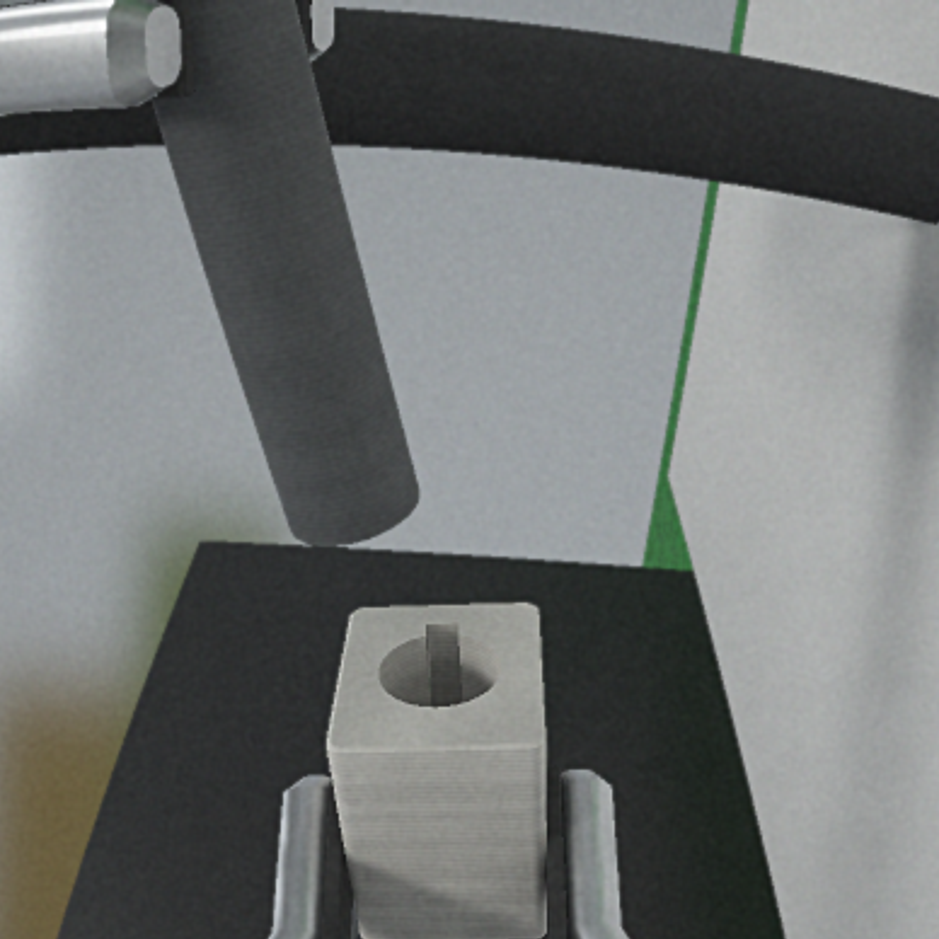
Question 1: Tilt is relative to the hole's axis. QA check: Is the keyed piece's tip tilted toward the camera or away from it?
The tip is tilted 2° away from the camera.

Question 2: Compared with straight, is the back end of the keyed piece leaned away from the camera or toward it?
Toward the camera

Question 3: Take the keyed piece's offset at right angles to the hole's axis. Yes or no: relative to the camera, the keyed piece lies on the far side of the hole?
No

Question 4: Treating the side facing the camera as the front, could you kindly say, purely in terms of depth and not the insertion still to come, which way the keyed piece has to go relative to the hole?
Toward the back

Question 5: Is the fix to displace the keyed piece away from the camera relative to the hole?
Yes

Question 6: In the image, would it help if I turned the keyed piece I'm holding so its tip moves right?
No

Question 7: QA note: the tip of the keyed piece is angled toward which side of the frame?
Right

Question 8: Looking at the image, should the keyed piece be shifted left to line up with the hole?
No

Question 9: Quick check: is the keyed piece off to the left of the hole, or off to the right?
It's off to the left.

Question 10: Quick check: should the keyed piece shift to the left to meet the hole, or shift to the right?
It should shift to the right.

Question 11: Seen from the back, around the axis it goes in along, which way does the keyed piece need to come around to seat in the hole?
Counterclockwise

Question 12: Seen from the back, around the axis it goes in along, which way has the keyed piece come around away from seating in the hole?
Clockwise

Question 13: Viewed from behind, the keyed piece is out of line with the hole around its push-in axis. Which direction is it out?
Clockwise
